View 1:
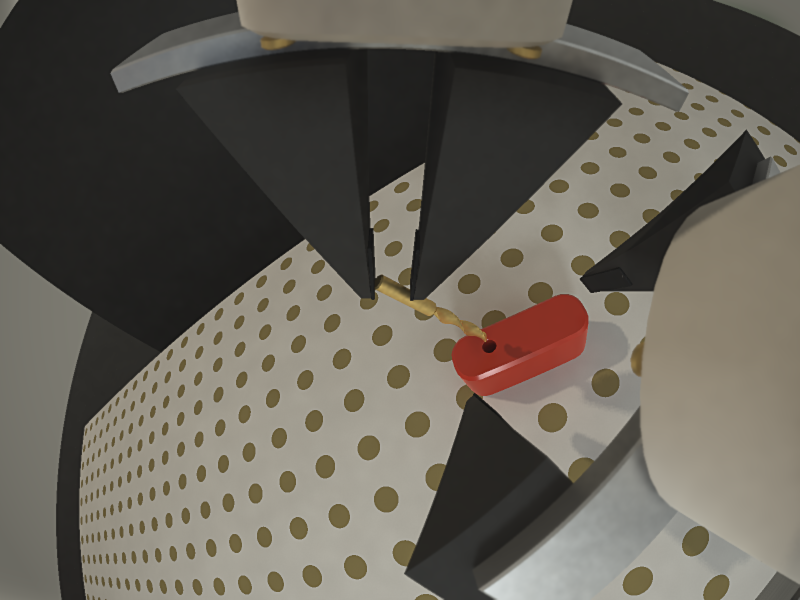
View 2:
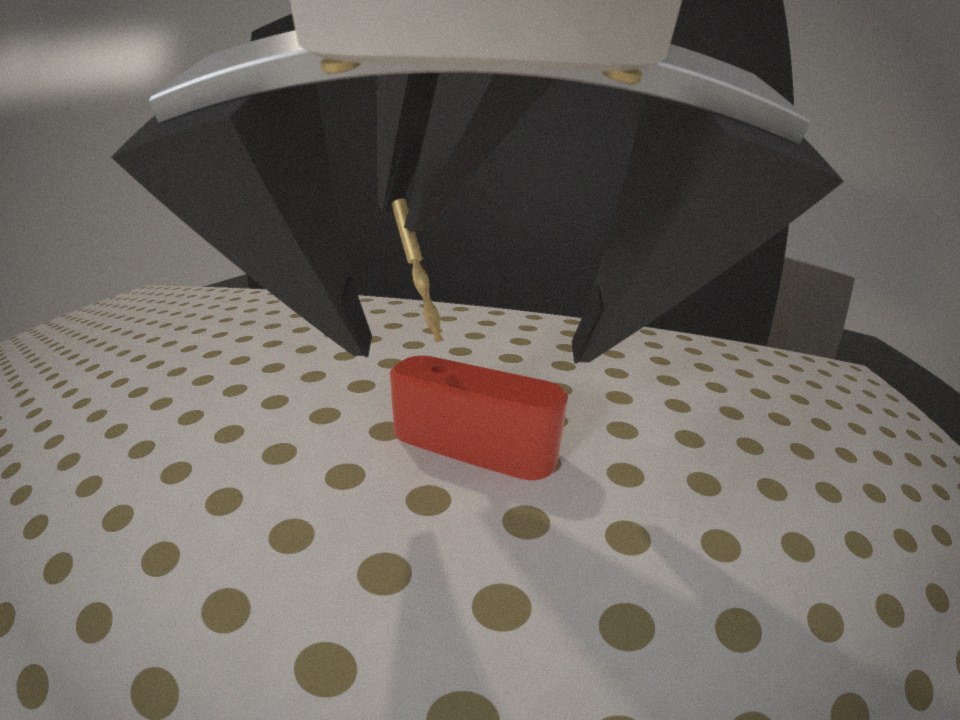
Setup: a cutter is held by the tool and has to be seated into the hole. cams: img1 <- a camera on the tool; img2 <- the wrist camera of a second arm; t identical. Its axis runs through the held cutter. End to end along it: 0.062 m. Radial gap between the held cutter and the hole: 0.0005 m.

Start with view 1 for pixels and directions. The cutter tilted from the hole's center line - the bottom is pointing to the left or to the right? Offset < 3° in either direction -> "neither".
Right
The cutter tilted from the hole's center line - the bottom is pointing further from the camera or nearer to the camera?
Nearer
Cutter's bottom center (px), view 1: [484, 336]
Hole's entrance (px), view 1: [489, 346]
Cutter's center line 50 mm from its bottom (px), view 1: [402, 294]
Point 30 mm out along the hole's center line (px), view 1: [475, 319]
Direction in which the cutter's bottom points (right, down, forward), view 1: [0.78, 0.39, 0.49]
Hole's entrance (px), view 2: [440, 368]
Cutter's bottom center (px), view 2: [439, 341]
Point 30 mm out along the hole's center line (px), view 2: [440, 297]
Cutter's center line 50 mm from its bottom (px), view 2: [405, 226]
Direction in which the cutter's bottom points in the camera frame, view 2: [0.29, 0.96, 0.05]
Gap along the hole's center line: 12.0 mm
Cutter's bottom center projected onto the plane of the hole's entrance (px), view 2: [439, 368]
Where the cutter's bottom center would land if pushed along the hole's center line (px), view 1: [489, 346]
